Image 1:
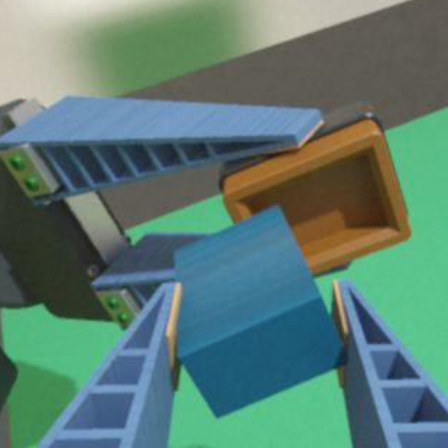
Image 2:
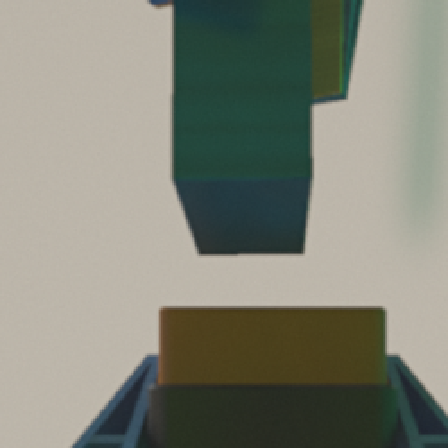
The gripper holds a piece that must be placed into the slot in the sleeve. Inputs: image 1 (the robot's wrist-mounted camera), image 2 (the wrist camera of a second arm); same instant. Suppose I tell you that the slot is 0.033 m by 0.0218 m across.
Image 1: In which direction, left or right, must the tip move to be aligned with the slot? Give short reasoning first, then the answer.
Tip at x=239, y=255, slot at x=319, y=217
Gap along the axis ≈ 11.1 mm
Pushed straight in, it lands at x=240, y=235
Its miss has a component of 80.4 px left
Scale that way ≈ 3.81 px/mm
Offset = 80.4 / 3.81 = 21.1 mm
Final answer: right

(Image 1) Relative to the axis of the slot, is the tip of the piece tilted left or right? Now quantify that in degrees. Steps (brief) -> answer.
Tip at x=239, y=255
30 mm back along its center line: x=255, y=317
If it were straight, that would be at x=237, y=325
The difference has a component of 19.1 px right
At about 4.85 px/mm, that's 19.1 / 4.85 = 3.9 mm
Its rear end leans asin(3.9 / 30) = 7° that way, so its tip points left
Final answer: left, 7°

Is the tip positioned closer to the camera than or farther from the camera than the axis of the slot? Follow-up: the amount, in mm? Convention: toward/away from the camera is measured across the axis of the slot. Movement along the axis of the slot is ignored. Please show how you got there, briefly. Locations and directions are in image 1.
Image 1: tip at x=239, y=255, slot at x=319, y=217
Image 2: tip at x=247, y=223, slot at x=272, y=320
Let g be the gap along the axis, d the offset away from image 1's camera, and s the offset to the right in image 1
s ≈ -21.1 mm
In image 1 it looks 4.3 mm out along the axis: 0.43 g + 0.89 d + 0.14 s = 4.3
In image 2 it looks 12.9 mm out along the axis: 1.0 g + 0.03 d - 0.09 s = 12.9
Solving: g = 10.9 mm, d = 2.9 mm
Final answer: farther, 2.9 mm

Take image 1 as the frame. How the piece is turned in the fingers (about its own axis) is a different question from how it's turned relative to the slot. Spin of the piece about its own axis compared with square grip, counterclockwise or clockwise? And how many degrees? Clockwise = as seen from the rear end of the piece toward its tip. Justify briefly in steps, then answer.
Across its tip, its midline runs from x=189, y=278 to x=290, y=233
Square in the fingers, that would run from x=183, y=259 to x=293, y=251
So it's rolled about 22° counterclockwise
Final answer: counterclockwise, 22°

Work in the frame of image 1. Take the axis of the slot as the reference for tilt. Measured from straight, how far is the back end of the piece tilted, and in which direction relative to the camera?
3°, toward the camera

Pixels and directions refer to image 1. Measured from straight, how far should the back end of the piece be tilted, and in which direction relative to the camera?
3°, away from the camera

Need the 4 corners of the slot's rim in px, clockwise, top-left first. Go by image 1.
x=244, y=205, x=367, y=155, x=391, y=230, x=276, y=272

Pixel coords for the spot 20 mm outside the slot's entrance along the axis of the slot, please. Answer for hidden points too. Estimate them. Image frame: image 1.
x=327, y=254

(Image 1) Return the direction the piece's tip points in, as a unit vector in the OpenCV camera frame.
[-0.14, -0.51, 0.85]

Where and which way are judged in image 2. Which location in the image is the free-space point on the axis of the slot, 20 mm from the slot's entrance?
x=272, y=197

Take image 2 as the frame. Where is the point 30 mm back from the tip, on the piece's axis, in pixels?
x=246, y=14

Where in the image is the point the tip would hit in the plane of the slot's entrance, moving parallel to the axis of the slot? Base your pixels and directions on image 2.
x=247, y=306

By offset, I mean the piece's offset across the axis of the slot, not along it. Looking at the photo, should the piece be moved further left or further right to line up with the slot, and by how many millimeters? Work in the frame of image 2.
Further right, 3.8 mm

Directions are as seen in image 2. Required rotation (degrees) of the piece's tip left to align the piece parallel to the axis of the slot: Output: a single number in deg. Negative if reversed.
0
